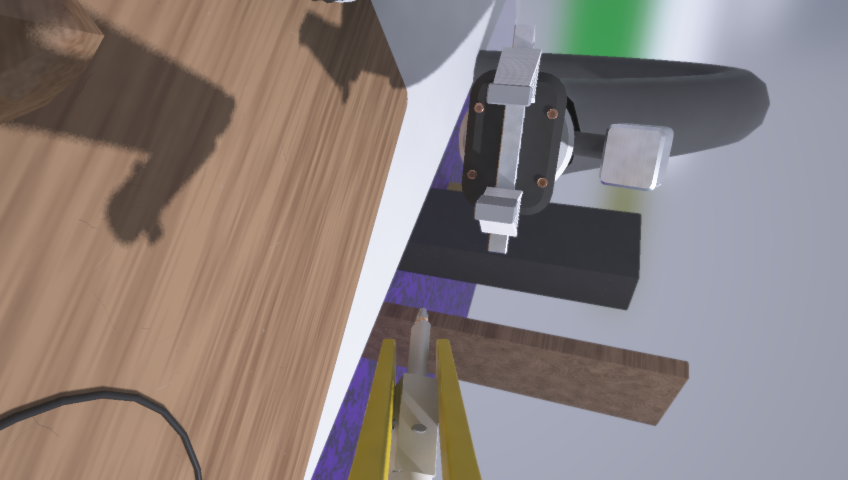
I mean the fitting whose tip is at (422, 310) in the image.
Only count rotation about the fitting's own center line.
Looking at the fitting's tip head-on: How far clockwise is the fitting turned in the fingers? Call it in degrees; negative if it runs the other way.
-14

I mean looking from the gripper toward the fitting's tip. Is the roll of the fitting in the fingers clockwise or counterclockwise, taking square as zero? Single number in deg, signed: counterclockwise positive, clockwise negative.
-14
